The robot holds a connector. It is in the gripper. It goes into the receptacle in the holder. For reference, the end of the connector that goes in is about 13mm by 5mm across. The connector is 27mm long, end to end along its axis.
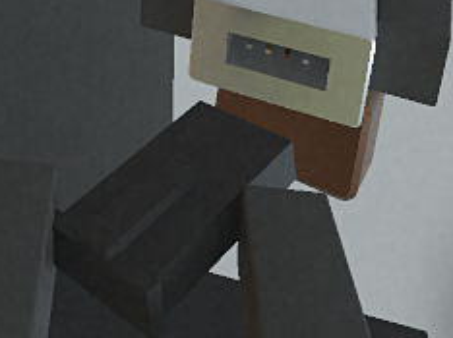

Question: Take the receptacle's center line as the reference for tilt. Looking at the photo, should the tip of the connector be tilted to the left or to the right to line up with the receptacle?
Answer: To the left.
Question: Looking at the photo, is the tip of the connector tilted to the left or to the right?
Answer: To the right.
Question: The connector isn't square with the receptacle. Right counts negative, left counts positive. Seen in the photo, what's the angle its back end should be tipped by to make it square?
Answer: -24°
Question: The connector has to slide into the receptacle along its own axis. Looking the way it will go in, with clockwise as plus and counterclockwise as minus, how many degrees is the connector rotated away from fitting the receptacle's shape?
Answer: -13°
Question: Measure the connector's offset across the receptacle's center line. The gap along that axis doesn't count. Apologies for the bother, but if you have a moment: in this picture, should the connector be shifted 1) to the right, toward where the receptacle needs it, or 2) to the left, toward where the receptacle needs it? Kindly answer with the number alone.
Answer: 1
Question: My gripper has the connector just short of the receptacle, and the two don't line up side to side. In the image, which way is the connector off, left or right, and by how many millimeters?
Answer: Left, 1.4 mm
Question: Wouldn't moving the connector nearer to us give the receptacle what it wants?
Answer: Yes
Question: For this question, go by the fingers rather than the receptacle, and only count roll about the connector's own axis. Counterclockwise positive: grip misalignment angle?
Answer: +10°
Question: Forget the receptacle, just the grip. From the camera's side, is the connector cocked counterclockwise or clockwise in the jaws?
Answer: counterclockwise
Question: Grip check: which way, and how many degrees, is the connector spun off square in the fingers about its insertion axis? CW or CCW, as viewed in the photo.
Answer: CCW 10°
